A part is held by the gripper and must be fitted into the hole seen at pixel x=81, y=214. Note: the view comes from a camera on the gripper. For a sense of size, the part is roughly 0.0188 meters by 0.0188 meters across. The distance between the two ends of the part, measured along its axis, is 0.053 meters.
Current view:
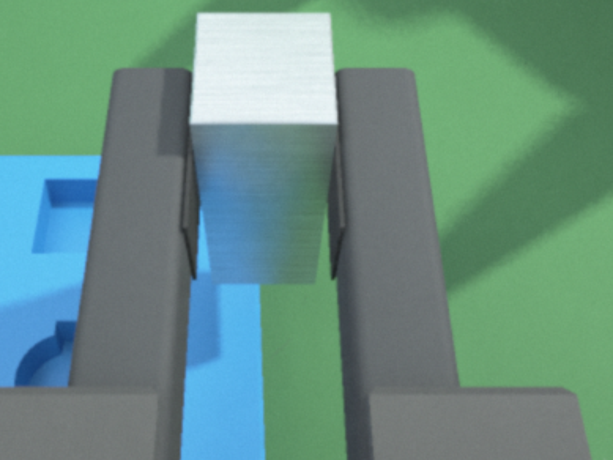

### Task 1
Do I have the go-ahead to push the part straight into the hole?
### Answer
Not yet. Swing the part's rear end 3° to the right and 4° further from the camera, pivoting on its leading end. Shift the part 36 mm to the left and 25 mm further from the camera. Then guide it straight in.

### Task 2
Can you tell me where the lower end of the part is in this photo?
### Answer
(263, 237)

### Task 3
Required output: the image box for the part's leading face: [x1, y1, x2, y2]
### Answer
[212, 194, 315, 284]

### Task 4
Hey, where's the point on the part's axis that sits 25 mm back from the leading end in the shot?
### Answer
(263, 171)

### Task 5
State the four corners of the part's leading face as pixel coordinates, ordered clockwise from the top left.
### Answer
(216, 194), (311, 194), (315, 284), (212, 284)

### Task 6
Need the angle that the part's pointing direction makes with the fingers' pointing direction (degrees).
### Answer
90°

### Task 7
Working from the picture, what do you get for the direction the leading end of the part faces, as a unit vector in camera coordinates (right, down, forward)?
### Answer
[0.00, 0.59, 0.81]

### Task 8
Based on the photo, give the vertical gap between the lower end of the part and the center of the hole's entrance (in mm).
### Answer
22 mm

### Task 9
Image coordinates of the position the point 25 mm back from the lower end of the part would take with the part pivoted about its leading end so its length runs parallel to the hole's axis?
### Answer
(269, 160)

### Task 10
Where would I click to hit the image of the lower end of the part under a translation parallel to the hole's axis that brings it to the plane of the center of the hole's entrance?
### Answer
(259, 290)
